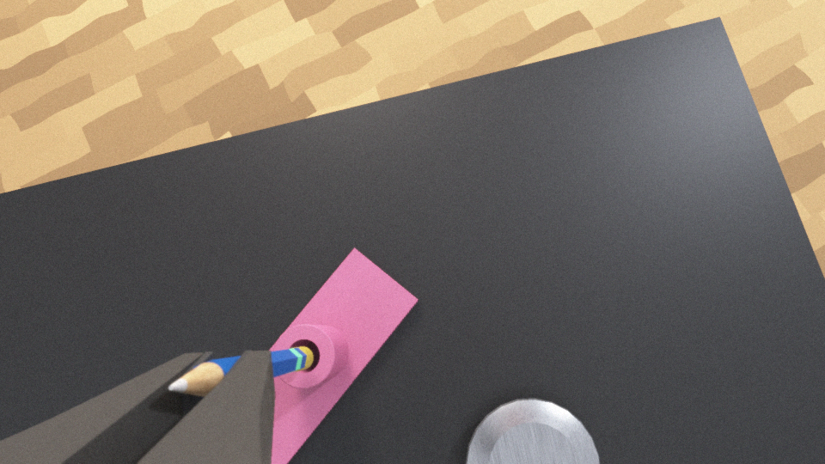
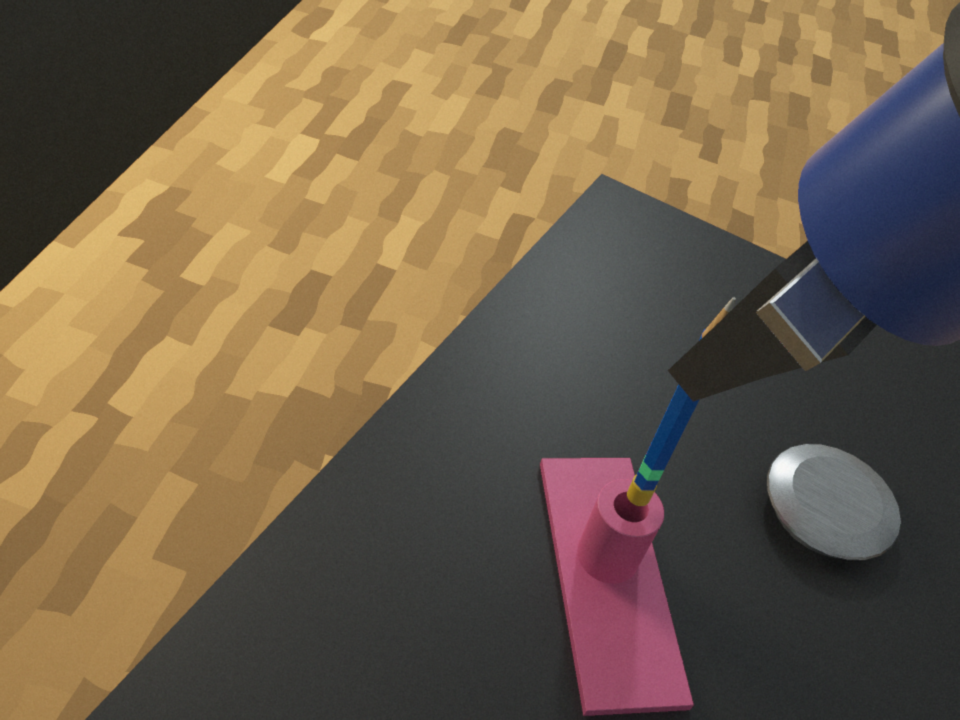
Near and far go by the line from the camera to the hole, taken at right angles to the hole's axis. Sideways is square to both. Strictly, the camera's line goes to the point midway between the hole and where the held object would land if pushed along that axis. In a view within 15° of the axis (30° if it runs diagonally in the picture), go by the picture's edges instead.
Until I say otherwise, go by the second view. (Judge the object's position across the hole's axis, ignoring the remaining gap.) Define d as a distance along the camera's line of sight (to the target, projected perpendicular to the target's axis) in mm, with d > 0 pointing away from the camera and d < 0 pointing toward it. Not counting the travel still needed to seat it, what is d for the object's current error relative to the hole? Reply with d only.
1

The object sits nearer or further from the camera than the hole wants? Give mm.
Further, 1 mm.

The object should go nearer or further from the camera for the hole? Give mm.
Nearer, 1 mm.

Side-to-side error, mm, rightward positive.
1 mm

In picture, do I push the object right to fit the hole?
No

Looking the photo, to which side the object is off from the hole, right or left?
Right
